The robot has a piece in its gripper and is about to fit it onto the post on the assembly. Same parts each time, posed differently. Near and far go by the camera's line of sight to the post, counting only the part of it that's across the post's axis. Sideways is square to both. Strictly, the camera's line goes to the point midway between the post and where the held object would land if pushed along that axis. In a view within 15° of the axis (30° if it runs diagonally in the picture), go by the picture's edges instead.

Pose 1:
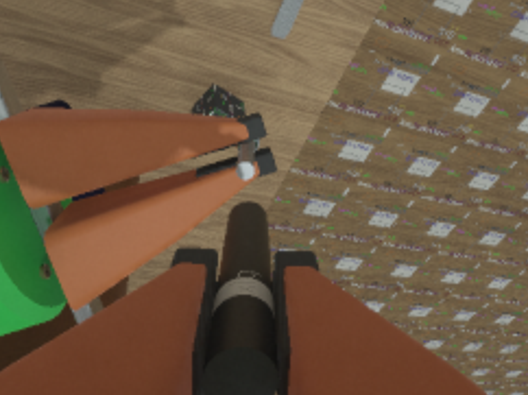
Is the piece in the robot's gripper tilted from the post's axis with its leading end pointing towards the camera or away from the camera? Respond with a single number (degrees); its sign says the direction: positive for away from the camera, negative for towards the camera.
+2
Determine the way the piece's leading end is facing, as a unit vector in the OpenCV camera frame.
[-0.05, -0.19, 0.98]
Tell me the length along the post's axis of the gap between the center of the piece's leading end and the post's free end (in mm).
22.8 mm

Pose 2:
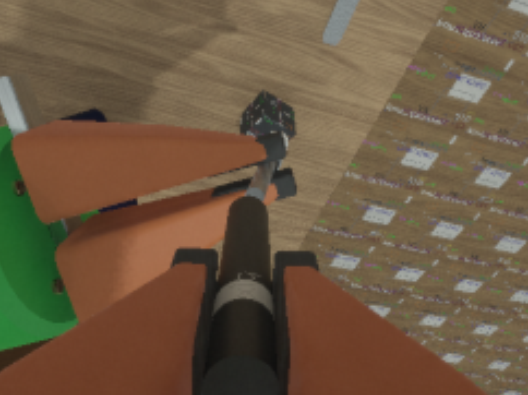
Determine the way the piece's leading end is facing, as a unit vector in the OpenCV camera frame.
[-0.05, -0.23, 0.97]
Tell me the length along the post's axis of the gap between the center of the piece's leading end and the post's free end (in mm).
11.9 mm

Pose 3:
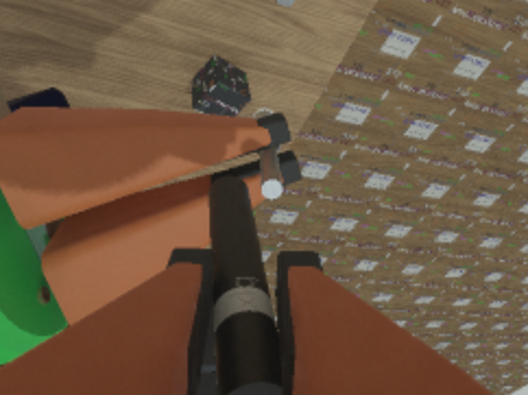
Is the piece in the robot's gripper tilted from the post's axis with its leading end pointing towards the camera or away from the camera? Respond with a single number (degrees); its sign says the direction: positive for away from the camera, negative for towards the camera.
-6
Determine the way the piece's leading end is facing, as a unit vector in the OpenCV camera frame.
[-0.16, -0.39, 0.91]
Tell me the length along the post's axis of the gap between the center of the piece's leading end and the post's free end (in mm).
3.1 mm

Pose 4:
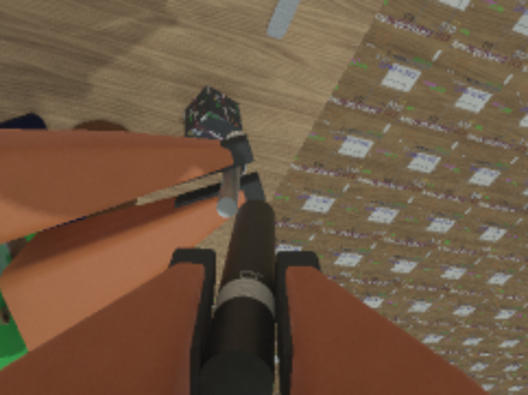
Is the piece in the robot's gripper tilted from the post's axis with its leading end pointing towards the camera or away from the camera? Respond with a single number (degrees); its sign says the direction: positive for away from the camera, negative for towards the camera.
+2
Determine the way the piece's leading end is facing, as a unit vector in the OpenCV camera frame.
[-0.01, -0.21, 0.98]
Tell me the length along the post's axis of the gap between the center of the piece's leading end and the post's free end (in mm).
3.7 mm

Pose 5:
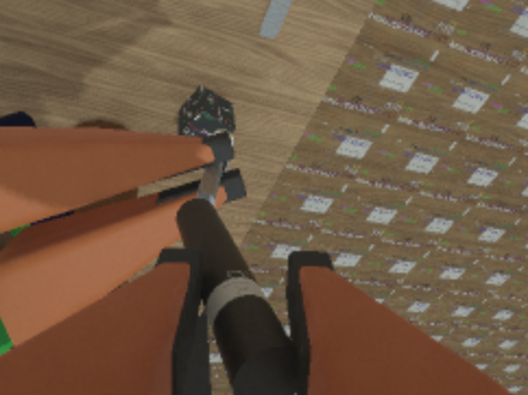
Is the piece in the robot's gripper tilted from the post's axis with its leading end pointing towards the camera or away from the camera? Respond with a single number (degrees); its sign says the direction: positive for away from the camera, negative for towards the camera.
+5
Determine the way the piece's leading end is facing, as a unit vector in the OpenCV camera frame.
[-0.33, -0.22, 0.92]
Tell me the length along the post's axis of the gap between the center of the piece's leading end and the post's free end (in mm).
8.5 mm
